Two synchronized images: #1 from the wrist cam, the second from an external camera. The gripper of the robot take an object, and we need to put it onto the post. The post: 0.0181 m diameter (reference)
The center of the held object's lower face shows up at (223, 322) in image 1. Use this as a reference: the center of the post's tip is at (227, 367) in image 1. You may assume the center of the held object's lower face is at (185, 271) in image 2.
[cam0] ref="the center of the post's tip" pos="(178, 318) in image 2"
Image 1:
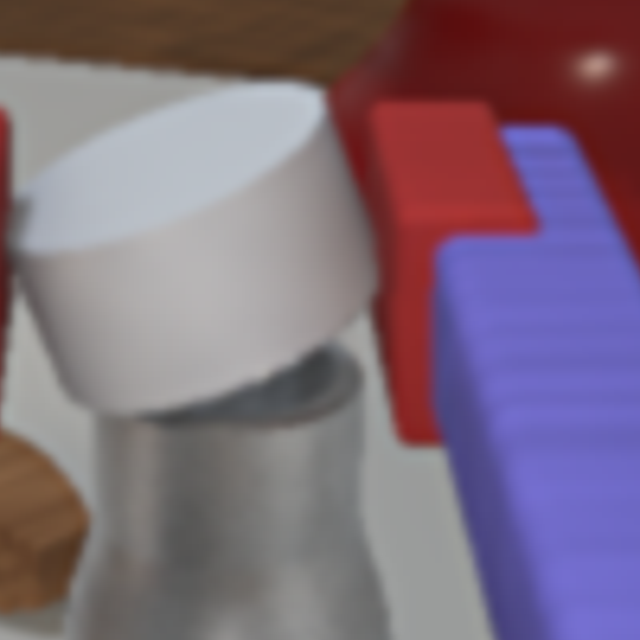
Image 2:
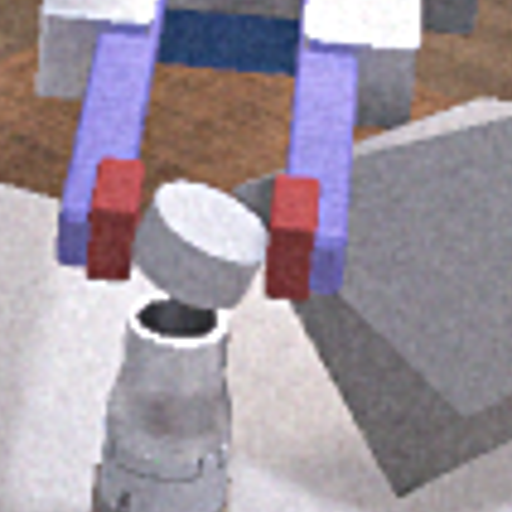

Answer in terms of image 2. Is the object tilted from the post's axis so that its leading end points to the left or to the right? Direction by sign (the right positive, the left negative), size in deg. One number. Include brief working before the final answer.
Leading end at (185, 271)
10 mm back along its center line: (210, 227)
If it were straight, that would be at (190, 221)
The difference has a component of 20.8 px to the right
At about 5.81 px/mm, that's 20.8 / 5.81 = 3.6 mm
Its tail end leans asin(3.6 / 10) = 21° that way, so its leading end points to the left
Answer: -21
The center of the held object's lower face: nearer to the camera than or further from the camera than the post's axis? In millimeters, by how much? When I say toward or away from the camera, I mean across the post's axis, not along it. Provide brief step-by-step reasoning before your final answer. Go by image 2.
Image 2: leading end at (185, 271), post at (178, 318)
Image 1: leading end at (223, 322), post at (227, 367)
Let g be the gap along the axis, d the offset away from image 2's camera, and s the offset to the right in image 2
s ≈ 0.6 mm
In image 2 it looks 8.5 mm out along the axis: 0.86 g + 0.51 d = 8.5
In image 1 it looks 2.8 mm out along the axis: 0.91 g - 0.41 d - 0.02 s = 2.8
Solving: g = 6.0 mm, d = 6.5 mm
Answer: further, 6.5 mm
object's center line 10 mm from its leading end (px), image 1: (166, 181)
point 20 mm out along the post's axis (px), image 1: (226, 78)
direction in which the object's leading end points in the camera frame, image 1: [0.37, 0.92, 0.14]
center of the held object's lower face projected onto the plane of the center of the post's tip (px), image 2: (183, 300)
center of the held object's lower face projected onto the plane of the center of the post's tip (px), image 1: (224, 411)
